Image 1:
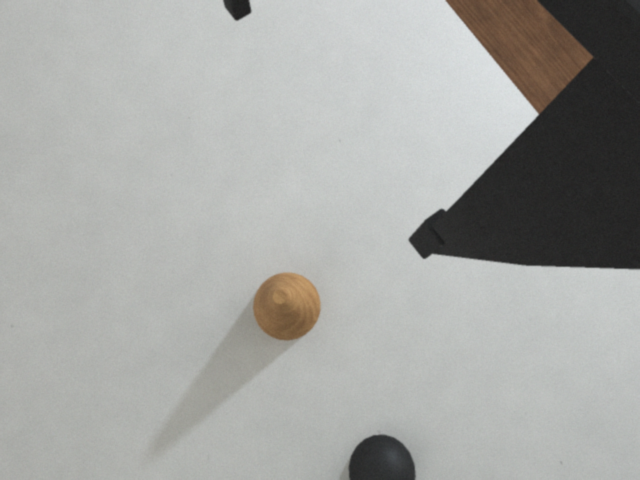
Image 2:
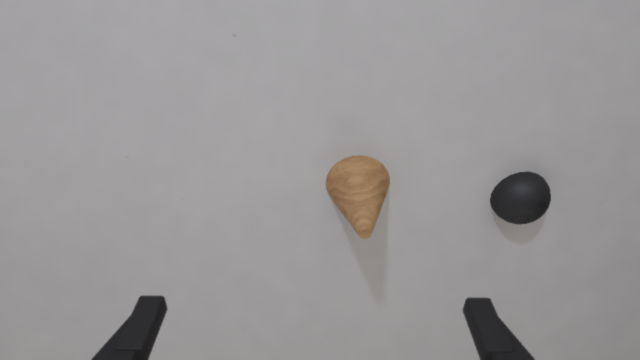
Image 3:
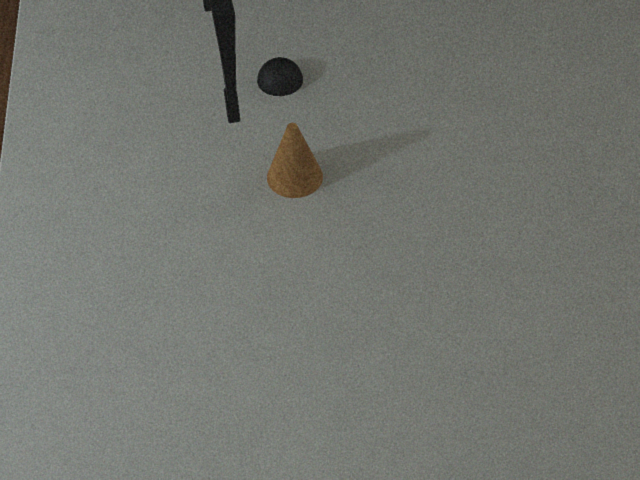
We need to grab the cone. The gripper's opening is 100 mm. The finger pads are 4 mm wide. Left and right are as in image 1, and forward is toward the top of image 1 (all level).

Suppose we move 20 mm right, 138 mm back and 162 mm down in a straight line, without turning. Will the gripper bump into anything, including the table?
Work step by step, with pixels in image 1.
Path of the gripper's tip: [324, 118] to [350, 445]
Height above the table: 150 mm to -12 mm
After 132 mm, a finger hits the cone at [284, 288].
Answer: Yes.
